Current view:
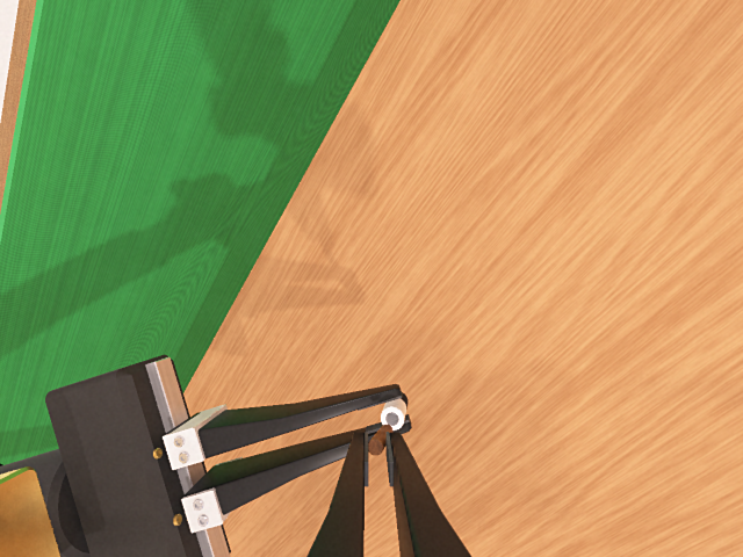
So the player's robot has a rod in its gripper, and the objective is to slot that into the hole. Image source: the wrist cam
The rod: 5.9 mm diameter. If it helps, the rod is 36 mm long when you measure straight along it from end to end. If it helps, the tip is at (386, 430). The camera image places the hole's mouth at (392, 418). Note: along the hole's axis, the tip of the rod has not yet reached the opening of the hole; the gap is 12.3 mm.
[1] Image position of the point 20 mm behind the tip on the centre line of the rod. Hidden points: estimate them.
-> (381, 438)
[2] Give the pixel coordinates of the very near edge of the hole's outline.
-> (394, 412)
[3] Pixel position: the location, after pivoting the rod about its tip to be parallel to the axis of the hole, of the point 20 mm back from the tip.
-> (380, 452)
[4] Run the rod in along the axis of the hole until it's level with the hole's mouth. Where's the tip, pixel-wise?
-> (390, 419)
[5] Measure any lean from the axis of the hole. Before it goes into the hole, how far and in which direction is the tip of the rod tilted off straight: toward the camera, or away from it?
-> 14° away from the camera
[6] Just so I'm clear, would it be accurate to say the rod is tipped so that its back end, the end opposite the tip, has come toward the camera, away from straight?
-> Yes
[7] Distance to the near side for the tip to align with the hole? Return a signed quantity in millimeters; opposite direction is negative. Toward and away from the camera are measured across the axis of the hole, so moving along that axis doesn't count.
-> 1
